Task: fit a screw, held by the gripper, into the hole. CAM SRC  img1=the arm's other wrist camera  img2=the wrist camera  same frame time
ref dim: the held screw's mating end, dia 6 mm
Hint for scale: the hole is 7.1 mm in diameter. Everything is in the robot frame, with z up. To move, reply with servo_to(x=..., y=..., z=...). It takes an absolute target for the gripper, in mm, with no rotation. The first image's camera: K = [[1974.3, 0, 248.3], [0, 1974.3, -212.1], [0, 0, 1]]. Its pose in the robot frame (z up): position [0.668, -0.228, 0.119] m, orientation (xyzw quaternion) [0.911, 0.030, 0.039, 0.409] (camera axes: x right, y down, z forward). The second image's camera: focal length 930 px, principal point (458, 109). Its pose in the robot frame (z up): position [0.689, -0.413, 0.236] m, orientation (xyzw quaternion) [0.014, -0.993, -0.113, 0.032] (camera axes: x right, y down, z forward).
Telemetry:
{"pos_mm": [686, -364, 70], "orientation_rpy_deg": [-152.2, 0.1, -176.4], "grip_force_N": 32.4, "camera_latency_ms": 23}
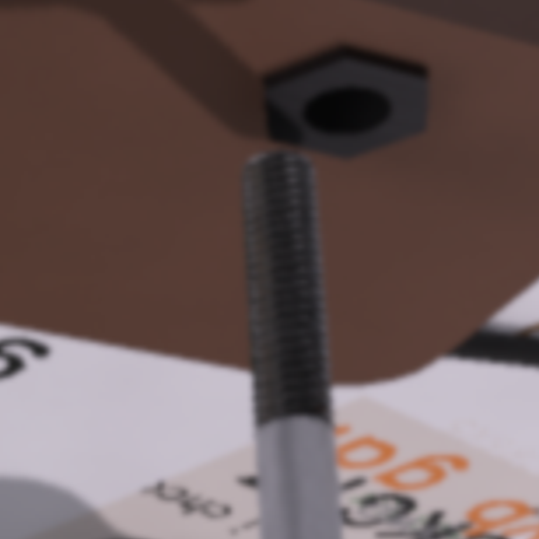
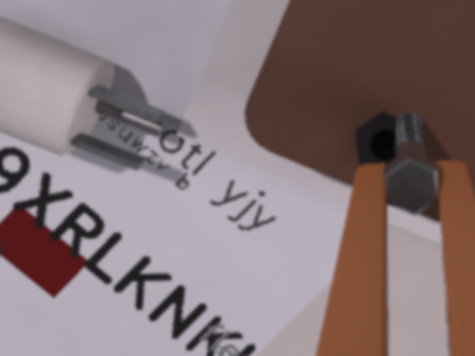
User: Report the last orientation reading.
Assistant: [-152.2, 0.1, -176.4]

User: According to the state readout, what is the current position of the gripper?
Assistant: [686, -364, 70]

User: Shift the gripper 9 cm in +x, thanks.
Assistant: servo_to(x=776, y=-364, z=70)

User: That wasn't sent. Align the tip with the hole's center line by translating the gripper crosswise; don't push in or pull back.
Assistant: servo_to(x=691, y=-359, z=70)
